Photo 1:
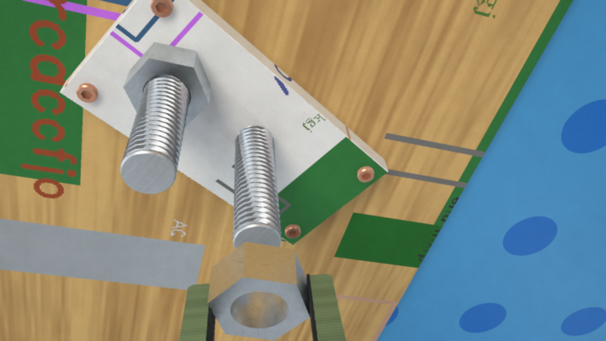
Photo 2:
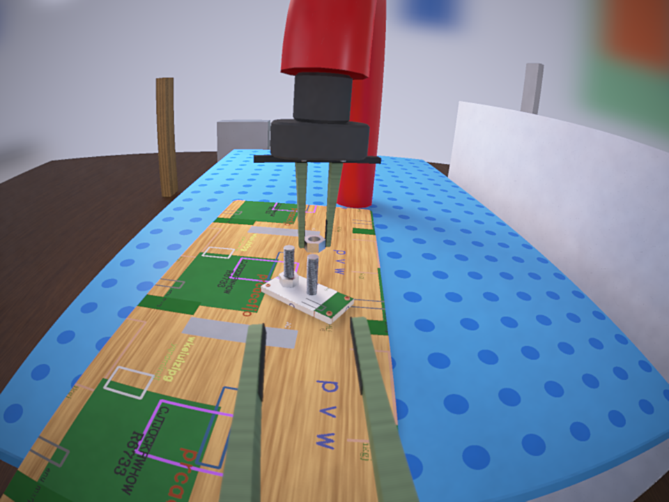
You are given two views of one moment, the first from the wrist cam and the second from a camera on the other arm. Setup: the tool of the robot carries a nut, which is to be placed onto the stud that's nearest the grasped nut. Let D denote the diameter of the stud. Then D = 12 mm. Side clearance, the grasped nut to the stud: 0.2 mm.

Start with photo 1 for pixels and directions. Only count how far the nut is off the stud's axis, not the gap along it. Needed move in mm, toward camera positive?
1 mm
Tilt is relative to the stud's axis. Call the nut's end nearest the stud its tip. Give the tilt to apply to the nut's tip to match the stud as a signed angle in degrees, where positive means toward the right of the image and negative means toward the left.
-2°
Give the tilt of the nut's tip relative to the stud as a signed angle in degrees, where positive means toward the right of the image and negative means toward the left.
+2°
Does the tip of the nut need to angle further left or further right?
Further left
